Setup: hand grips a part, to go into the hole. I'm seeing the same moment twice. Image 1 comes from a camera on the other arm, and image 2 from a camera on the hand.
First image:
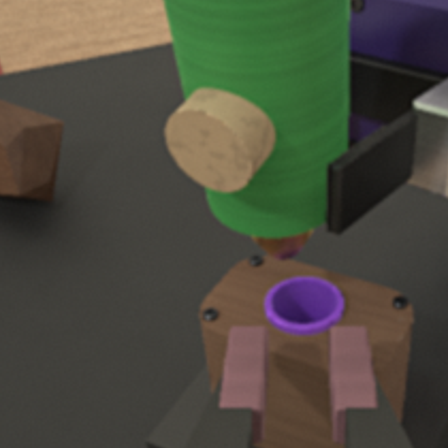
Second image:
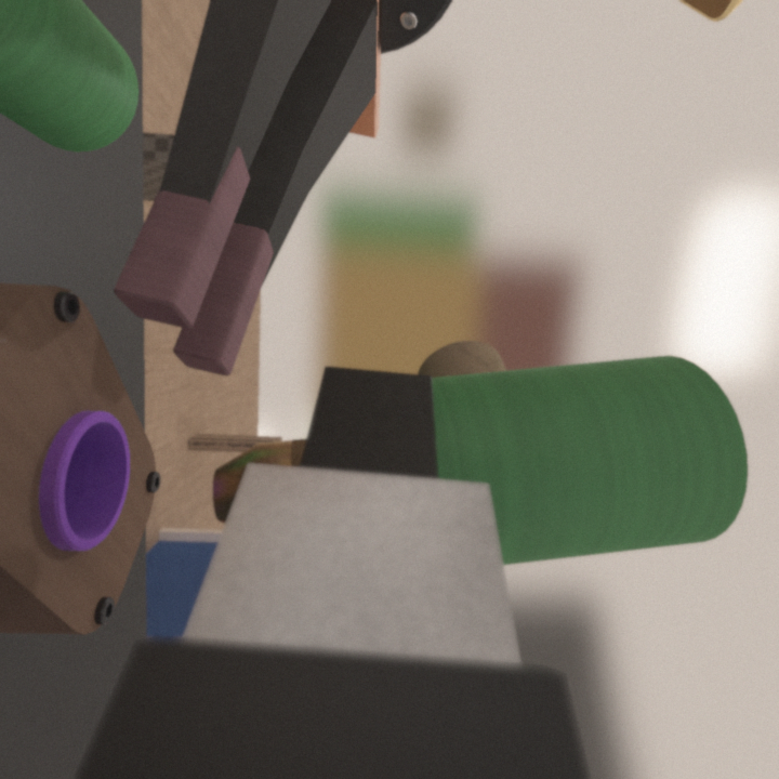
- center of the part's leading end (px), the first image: (283, 247)
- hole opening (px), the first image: (304, 301)
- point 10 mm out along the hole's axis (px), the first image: (303, 274)
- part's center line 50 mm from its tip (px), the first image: (266, 87)
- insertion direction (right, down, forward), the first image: [0.02, 0.75, 0.66]
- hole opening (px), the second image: (99, 479)
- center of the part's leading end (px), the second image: (218, 494)
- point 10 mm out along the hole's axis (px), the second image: (160, 481)
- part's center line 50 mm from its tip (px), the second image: (488, 466)
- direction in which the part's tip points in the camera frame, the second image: [-0.99, 0.08, -0.13]
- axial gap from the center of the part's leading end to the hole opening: 18 mm
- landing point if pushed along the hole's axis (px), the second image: (112, 491)
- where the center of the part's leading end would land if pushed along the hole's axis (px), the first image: (286, 298)
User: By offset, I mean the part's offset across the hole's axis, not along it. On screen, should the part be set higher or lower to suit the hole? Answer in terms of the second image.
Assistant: higher
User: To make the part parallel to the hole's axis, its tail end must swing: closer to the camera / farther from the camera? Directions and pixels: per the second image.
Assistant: closer
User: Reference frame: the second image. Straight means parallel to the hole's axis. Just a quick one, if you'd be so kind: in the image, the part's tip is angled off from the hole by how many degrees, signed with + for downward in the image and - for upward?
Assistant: +8°
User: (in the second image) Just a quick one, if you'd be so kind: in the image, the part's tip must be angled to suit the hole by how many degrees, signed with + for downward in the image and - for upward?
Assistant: -8°
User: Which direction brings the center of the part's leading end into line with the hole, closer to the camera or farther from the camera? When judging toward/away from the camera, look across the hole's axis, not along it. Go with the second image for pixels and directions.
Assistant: closer
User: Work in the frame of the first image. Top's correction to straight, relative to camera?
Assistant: 8° away from the camera.
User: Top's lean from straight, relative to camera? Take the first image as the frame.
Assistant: 8° toward the camera.
